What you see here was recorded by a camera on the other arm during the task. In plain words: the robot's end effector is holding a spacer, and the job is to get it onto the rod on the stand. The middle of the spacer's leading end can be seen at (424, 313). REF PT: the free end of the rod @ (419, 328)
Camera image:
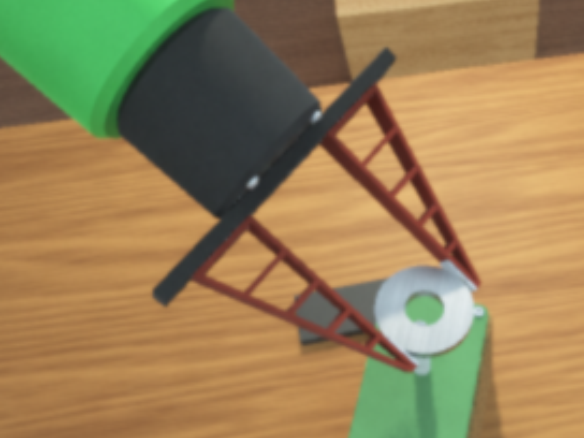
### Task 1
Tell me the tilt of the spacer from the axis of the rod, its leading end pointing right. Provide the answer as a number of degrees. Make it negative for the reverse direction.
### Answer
0

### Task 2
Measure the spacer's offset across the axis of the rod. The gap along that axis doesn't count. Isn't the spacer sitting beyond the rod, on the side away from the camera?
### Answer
Yes

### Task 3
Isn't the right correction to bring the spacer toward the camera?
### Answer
Yes

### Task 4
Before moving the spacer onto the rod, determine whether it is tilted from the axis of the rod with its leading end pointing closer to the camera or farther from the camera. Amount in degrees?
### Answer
Closer, 1°
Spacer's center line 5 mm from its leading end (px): (424, 308)
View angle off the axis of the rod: 26°
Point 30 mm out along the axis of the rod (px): (417, 296)
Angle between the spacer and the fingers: 59°
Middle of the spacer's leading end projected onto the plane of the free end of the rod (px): (425, 322)
